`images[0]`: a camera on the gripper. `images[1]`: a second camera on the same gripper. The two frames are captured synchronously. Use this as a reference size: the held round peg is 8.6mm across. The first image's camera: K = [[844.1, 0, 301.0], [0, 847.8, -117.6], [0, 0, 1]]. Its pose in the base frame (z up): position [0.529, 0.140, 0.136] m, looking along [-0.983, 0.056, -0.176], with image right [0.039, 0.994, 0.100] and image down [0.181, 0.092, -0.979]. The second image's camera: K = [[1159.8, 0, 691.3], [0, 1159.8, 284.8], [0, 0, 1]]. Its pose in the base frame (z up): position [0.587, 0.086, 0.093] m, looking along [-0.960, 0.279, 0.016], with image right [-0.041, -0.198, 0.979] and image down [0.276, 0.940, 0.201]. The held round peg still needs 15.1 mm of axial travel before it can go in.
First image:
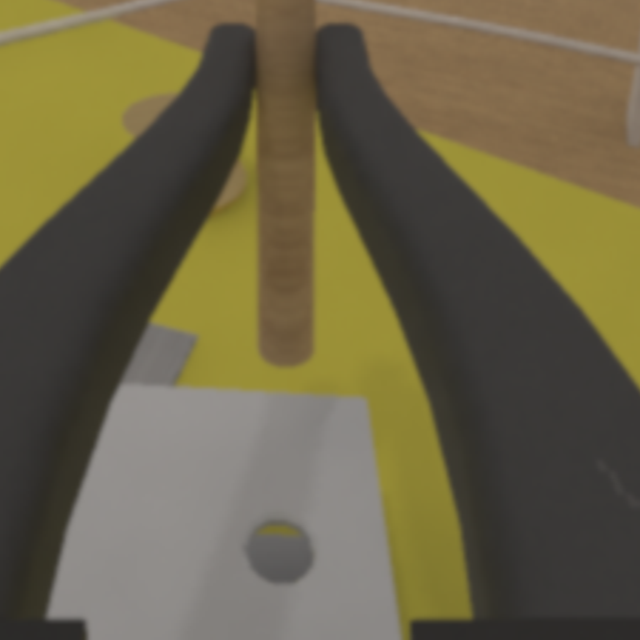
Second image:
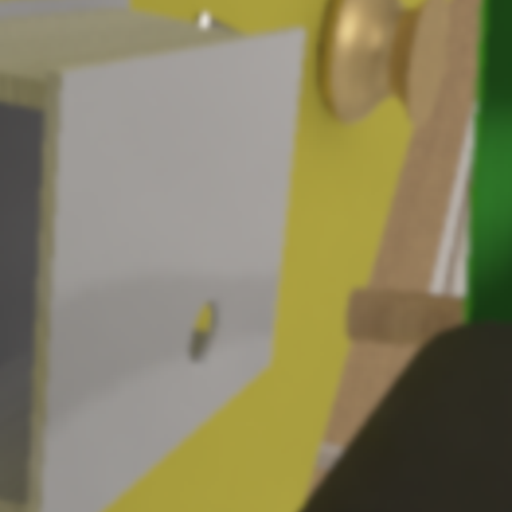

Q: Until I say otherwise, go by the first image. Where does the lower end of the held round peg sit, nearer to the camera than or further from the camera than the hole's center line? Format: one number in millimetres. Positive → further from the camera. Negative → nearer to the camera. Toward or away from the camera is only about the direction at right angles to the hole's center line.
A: 18

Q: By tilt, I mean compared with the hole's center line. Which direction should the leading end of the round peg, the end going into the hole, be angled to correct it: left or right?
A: left

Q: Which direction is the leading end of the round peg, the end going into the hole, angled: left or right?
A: right

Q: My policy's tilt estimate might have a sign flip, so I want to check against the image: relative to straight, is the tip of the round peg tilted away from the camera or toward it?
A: The tip is tilted toward the camera.

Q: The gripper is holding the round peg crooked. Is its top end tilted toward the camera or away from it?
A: away
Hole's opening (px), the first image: [280, 546]
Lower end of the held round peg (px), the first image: [286, 347]
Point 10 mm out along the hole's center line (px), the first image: [288, 482]
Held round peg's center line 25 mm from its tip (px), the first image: [286, 192]
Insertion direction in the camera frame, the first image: [-0.10, 0.98, 0.18]
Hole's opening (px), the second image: [206, 333]
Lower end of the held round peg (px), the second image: [353, 313]
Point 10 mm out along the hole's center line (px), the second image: [276, 347]
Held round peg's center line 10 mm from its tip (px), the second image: [416, 319]
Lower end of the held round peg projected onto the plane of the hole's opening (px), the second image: [258, 294]
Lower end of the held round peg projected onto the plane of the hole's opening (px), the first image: [276, 433]

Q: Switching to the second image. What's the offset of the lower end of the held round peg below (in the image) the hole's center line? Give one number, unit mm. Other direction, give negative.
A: -7

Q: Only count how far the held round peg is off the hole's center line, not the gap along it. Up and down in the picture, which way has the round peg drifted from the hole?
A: Up
